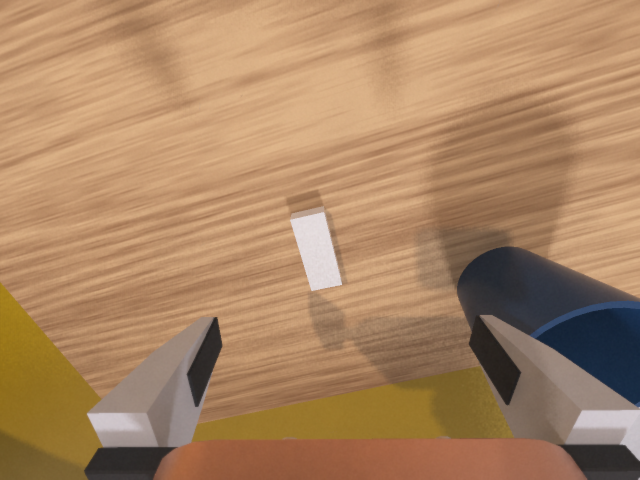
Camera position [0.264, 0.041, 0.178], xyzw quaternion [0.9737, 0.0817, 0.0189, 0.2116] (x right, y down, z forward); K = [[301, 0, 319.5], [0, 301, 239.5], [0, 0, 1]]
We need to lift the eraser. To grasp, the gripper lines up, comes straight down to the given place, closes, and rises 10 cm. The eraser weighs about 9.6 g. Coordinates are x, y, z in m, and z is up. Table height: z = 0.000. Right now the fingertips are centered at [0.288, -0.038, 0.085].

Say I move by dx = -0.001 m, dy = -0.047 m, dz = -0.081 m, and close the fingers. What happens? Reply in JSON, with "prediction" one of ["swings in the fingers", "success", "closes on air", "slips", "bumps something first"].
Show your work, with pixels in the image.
Open fingertips: [251, 302] and [392, 301]
Their height above the table: 0.004 m
Way in: clear.
Between the pads: nothing. They close 0.007 m to the side of it.
Answer: {"prediction": "closes on air"}

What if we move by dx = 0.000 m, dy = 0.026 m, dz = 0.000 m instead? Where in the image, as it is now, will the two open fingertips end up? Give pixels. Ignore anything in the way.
[222, 273] and [499, 272]

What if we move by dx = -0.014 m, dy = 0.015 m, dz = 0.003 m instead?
[179, 299] and [454, 298]

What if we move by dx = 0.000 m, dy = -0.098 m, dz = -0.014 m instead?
[222, 447] and [396, 446]
